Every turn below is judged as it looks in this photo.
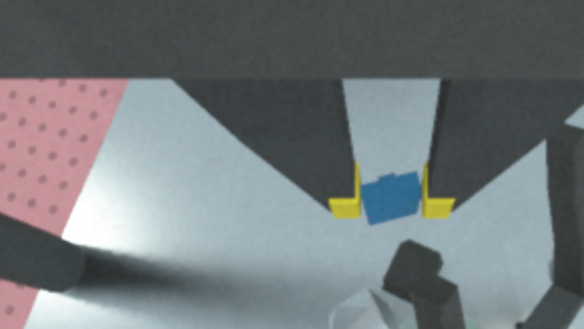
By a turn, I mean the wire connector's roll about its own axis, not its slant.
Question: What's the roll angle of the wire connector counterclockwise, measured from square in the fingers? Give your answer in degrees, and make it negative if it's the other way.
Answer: 15.4
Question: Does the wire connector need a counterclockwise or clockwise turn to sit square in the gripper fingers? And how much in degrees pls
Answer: clockwise, 15.4°
